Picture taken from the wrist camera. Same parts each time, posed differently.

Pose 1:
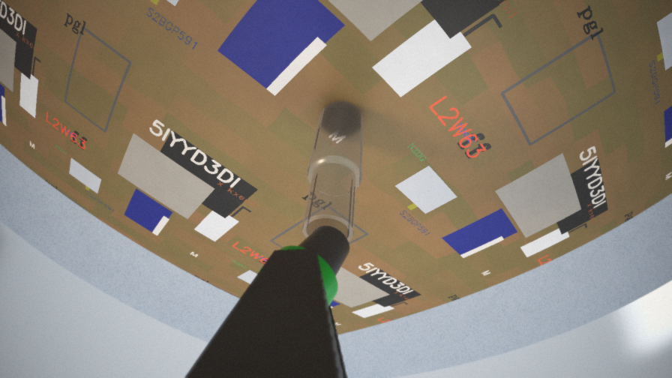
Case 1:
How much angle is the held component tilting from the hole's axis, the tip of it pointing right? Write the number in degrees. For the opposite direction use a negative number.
21
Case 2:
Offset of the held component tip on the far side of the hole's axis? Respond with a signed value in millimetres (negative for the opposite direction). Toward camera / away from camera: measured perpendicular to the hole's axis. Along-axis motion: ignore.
-6.2
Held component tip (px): [330, 243]

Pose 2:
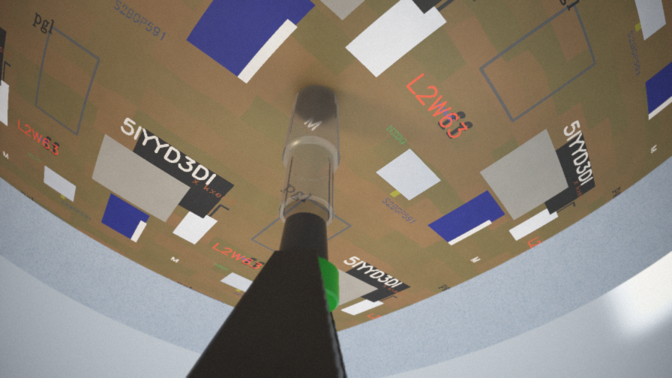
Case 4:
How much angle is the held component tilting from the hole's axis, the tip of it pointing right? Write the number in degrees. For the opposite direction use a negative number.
0
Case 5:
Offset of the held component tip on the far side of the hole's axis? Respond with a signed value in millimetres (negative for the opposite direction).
0.0
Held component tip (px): [305, 226]

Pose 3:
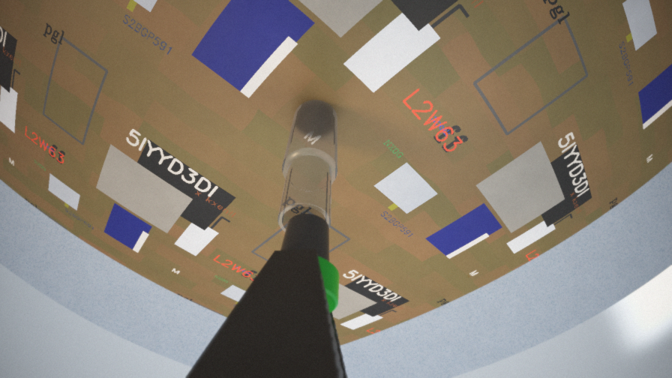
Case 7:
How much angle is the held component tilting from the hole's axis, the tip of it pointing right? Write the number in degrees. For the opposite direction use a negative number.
2
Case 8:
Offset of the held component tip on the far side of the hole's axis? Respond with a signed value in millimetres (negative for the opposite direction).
-5.9
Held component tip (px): [308, 228]

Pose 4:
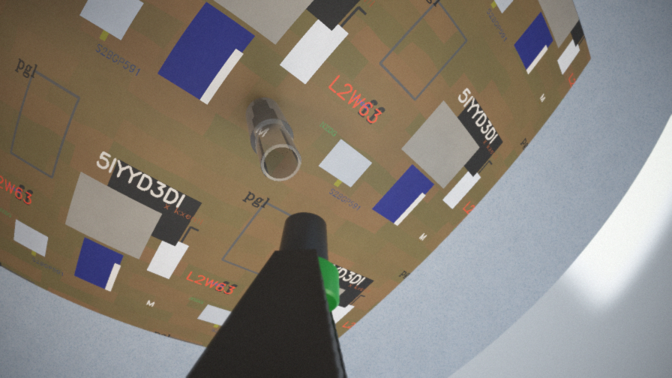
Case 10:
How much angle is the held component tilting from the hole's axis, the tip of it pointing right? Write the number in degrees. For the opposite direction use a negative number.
20
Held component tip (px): [305, 226]

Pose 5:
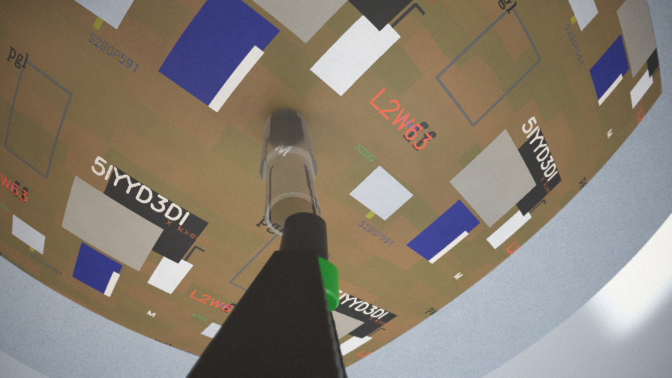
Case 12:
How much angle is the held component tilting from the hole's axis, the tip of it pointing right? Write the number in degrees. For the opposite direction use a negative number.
9
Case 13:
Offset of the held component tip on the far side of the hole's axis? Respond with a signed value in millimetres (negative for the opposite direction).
3.2
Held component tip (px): [305, 226]

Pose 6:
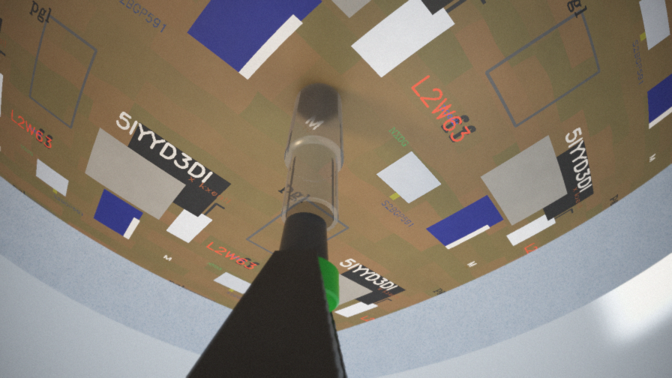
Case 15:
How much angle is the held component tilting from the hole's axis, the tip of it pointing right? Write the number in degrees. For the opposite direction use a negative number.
0
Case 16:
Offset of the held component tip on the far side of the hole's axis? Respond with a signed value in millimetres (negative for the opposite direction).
3.6
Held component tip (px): [305, 226]

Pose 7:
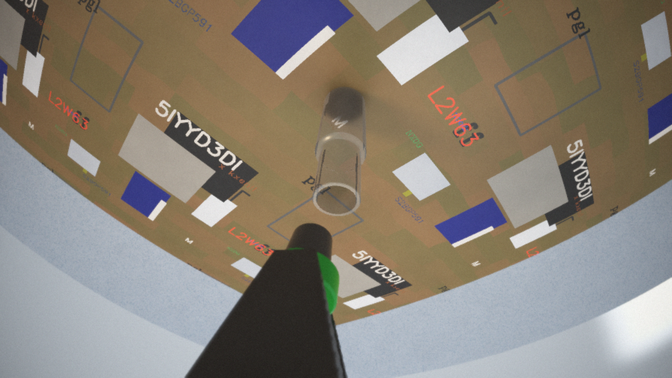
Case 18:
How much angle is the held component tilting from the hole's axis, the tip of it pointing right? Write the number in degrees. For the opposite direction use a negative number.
3
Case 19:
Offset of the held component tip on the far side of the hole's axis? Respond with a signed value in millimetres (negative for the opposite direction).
-0.9
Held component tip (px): [312, 239]

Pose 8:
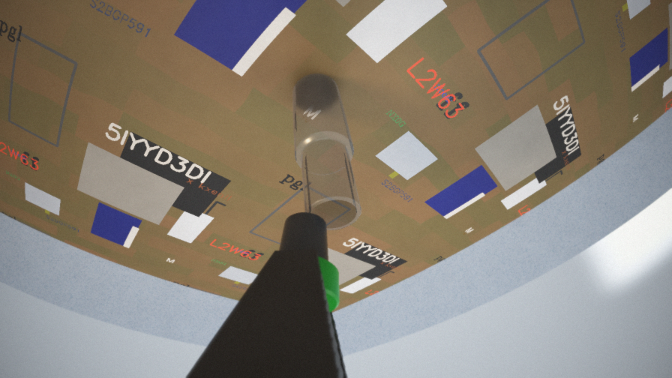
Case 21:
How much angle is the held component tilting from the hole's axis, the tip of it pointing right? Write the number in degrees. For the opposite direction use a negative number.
7
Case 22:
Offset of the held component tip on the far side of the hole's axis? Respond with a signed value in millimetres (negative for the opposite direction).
0.5
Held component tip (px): [305, 226]
